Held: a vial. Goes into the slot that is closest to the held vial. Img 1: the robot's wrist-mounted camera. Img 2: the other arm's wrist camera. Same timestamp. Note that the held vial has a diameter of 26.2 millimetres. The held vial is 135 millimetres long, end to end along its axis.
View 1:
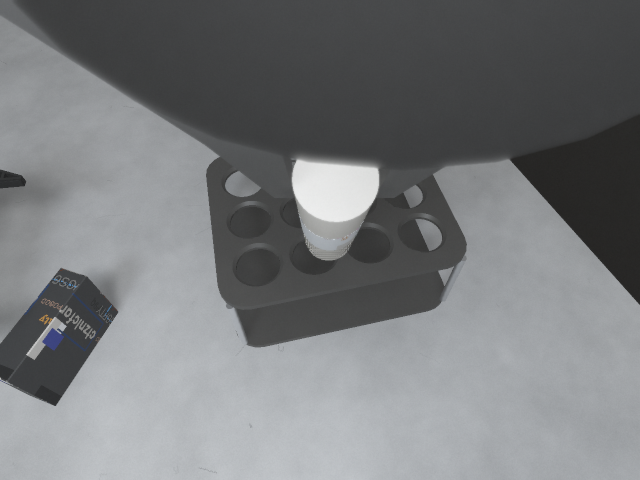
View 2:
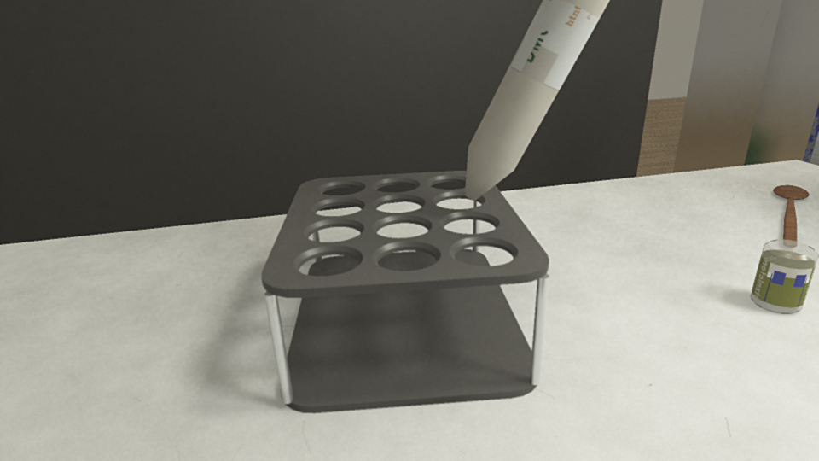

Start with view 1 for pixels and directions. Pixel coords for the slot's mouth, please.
[314, 253]
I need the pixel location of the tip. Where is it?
[327, 243]
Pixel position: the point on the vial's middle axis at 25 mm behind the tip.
[328, 236]
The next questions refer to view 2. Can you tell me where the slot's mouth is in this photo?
[469, 222]
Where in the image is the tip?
[470, 196]
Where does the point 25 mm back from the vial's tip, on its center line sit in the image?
[492, 155]
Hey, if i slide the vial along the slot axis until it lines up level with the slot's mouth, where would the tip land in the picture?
[470, 216]
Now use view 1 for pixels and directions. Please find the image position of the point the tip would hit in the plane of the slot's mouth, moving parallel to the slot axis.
[327, 252]
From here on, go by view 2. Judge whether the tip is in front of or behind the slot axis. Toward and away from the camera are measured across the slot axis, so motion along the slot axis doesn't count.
Behind
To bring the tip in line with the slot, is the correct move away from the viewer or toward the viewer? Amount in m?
0.0084 m toward
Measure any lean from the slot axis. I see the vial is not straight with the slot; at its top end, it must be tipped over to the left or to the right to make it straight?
It must be tipped to the left.
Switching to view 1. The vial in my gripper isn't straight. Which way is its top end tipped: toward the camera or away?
Toward the camera.
